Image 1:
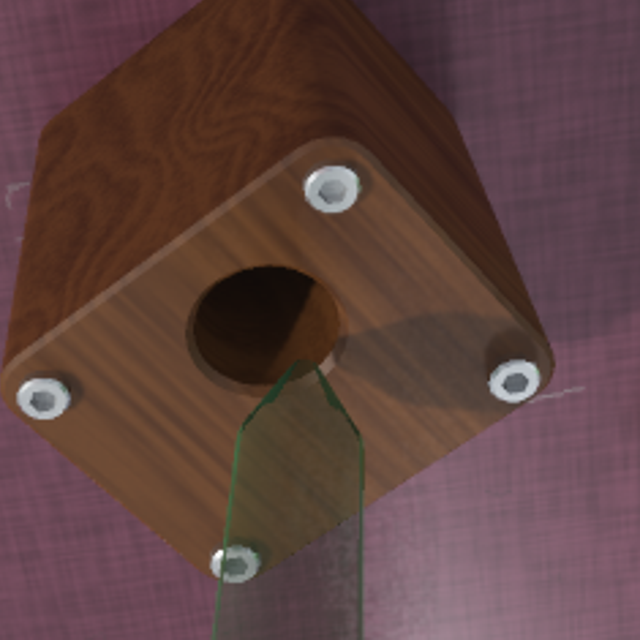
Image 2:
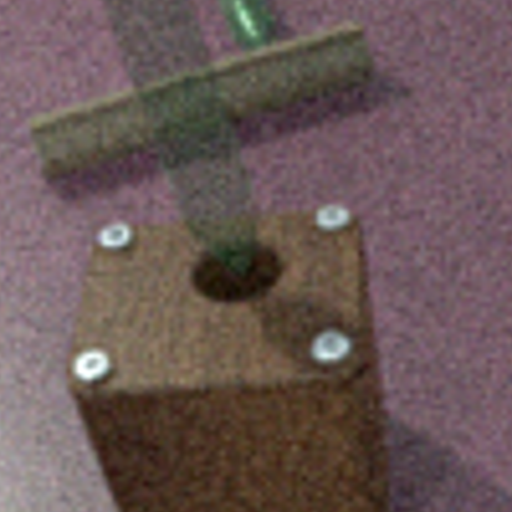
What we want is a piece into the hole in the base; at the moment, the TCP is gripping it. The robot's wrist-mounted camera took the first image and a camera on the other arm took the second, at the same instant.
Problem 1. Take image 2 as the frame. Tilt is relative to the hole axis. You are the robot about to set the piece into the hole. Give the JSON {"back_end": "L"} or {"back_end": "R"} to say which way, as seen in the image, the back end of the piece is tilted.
{"back_end": "L"}
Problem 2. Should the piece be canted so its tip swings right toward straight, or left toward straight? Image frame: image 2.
Left
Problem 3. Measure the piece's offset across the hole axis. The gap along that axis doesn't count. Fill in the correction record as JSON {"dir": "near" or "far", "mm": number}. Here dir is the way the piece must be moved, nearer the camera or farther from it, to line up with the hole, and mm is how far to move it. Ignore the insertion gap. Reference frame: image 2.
{"dir": "far", "mm": 4.7}
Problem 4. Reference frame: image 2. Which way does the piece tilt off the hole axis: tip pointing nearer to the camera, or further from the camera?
Nearer
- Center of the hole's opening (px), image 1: (267, 332)
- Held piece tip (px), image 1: (305, 370)
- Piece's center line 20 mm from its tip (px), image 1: (296, 504)
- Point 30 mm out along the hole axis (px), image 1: (291, 530)
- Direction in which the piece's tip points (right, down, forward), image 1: [0.10, -0.42, 0.90]
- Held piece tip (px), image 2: (240, 268)
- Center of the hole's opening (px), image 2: (237, 268)
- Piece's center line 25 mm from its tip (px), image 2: (201, 157)
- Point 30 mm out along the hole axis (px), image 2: (210, 141)
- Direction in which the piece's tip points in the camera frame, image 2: [0.19, 0.73, 0.66]
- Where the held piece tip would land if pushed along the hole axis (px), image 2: (244, 284)
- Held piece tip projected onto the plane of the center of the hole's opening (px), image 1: (301, 348)
